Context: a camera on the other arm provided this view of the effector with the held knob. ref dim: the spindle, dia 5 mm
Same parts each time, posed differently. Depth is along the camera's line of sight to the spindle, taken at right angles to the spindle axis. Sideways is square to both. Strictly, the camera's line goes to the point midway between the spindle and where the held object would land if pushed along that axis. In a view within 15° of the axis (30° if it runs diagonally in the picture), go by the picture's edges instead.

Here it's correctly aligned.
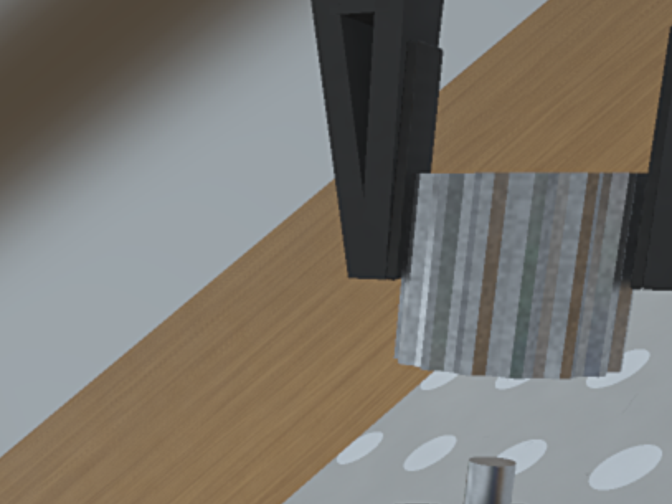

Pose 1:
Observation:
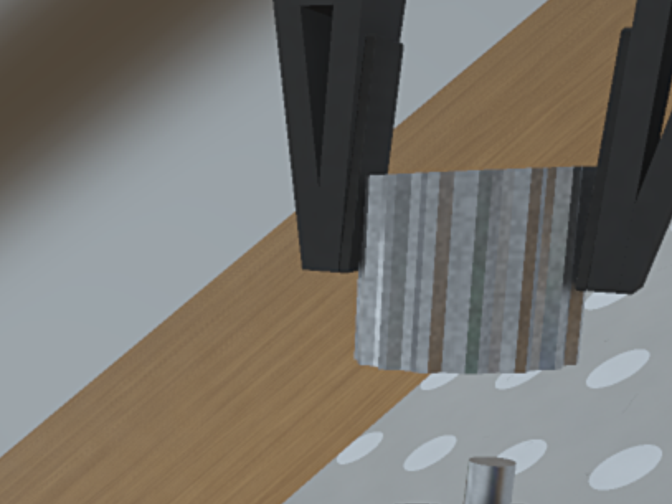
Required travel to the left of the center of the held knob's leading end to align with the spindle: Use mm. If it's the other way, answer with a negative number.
-4

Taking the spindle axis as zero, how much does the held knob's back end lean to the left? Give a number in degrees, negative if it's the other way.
2.2

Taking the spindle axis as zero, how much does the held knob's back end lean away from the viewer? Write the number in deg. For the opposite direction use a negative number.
0.3

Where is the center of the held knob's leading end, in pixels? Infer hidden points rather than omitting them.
[463, 359]

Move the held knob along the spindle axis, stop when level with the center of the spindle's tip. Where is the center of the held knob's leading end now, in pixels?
[452, 459]

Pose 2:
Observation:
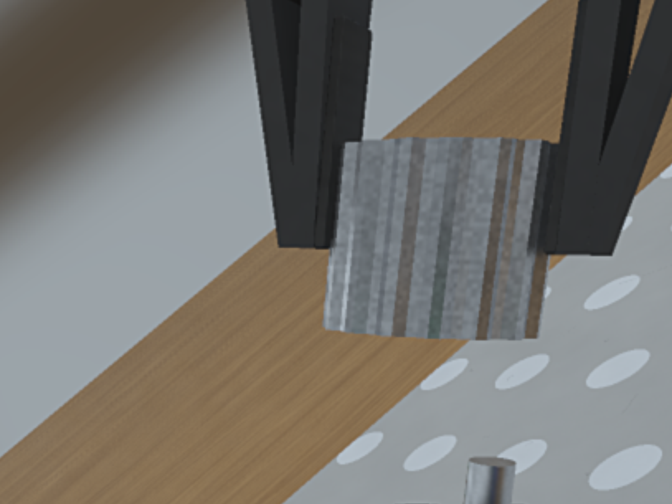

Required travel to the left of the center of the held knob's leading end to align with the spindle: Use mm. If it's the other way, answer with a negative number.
-8

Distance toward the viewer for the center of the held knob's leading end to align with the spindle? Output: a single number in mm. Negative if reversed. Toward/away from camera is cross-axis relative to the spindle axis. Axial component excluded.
2

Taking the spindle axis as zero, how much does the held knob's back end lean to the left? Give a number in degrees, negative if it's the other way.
-0.5

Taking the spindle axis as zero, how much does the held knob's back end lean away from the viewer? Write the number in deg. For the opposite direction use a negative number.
3.0

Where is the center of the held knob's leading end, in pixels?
[428, 331]

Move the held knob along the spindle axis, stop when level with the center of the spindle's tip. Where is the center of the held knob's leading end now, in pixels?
[415, 453]

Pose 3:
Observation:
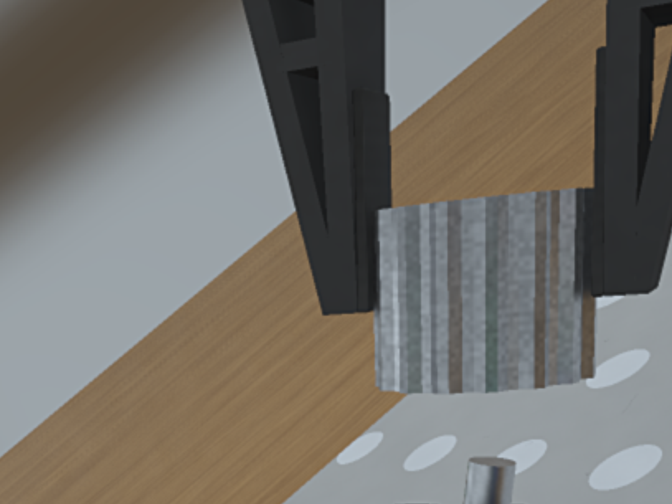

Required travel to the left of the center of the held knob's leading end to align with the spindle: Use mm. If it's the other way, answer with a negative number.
-2

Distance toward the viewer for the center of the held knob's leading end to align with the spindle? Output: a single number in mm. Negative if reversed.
3

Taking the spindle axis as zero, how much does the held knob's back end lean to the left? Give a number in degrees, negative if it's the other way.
6.5

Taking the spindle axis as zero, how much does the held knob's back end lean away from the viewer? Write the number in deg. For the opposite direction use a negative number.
2.0

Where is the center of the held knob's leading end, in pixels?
[482, 380]

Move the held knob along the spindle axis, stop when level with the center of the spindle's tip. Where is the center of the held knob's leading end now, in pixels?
[473, 453]
